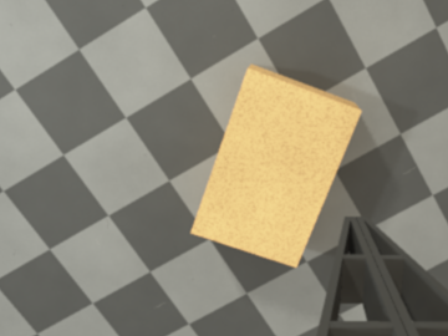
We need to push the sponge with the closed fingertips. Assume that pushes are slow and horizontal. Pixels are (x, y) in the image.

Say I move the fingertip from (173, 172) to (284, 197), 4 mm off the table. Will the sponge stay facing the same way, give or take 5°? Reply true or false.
false
